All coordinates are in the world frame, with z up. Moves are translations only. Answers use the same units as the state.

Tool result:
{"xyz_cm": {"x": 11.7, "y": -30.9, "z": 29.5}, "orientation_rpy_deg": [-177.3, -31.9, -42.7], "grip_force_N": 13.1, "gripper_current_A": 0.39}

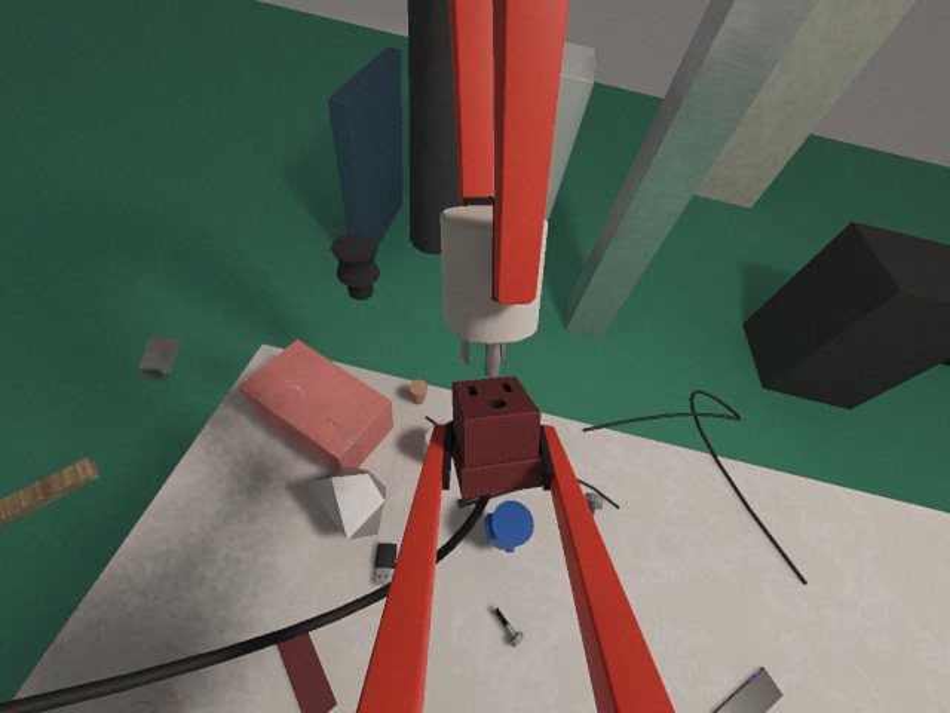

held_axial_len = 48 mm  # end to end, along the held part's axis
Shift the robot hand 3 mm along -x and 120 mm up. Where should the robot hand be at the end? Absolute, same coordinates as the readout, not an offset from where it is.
{"x": 11.4, "y": -30.9, "z": 41.5}
